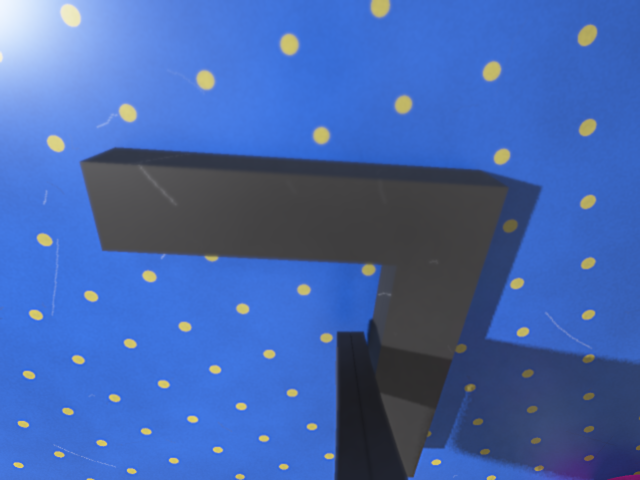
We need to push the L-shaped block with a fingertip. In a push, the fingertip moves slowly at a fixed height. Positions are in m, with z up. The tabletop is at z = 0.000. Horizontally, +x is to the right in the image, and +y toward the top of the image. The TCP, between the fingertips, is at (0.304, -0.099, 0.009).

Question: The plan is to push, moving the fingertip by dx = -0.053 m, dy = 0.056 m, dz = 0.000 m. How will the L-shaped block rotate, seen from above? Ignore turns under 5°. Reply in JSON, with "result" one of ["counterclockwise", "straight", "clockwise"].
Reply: {"result": "clockwise"}
